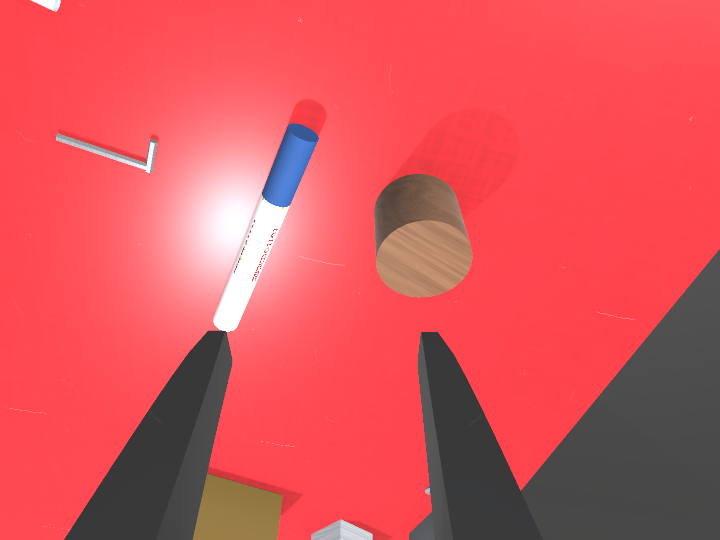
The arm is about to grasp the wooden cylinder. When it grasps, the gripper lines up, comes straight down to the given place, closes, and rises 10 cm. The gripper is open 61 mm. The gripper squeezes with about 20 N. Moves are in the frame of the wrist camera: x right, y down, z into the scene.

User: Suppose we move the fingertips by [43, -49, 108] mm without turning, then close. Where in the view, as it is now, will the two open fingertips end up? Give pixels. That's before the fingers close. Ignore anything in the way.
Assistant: [362, 223] and [476, 224]

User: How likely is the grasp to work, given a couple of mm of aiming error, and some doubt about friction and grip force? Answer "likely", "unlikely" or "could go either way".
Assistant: likely
